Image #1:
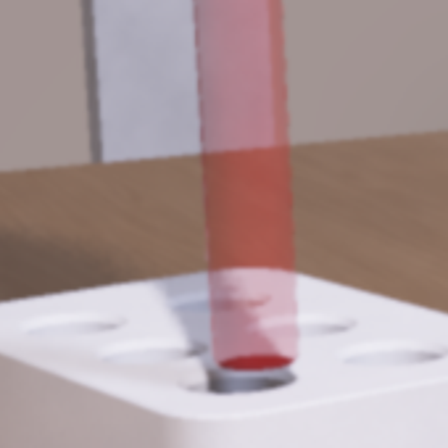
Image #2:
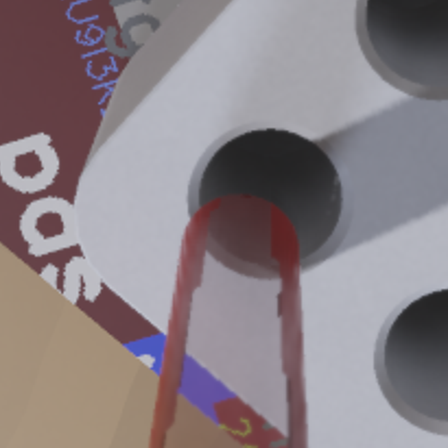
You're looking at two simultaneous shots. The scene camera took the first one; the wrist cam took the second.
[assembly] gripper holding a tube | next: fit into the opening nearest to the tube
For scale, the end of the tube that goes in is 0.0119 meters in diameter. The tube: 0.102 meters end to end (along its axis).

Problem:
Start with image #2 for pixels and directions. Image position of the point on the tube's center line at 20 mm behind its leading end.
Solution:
(236, 315)
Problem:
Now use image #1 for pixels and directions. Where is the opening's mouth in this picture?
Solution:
(237, 380)
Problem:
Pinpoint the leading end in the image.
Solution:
(256, 362)
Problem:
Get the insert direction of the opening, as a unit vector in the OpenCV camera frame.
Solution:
[0.04, 0.97, 0.23]
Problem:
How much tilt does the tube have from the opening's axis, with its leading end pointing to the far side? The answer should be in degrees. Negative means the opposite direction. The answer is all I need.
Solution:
0
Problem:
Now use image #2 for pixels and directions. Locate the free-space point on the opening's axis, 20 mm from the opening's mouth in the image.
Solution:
(270, 262)
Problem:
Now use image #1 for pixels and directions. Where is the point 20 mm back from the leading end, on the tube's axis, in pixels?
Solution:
(249, 219)
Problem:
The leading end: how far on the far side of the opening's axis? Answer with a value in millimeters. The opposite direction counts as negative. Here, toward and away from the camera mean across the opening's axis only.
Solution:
-4
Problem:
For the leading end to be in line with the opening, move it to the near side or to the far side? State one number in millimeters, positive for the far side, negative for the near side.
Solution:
4
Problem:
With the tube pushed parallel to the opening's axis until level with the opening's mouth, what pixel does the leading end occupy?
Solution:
(257, 386)
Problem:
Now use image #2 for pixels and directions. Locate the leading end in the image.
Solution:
(240, 247)
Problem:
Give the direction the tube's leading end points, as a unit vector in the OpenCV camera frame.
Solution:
[0.09, -0.19, 0.98]
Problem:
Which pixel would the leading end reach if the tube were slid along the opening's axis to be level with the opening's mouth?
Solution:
(240, 237)
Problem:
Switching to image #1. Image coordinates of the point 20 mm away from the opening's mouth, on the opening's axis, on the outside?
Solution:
(230, 238)
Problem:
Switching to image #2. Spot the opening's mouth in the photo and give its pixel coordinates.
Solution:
(270, 200)
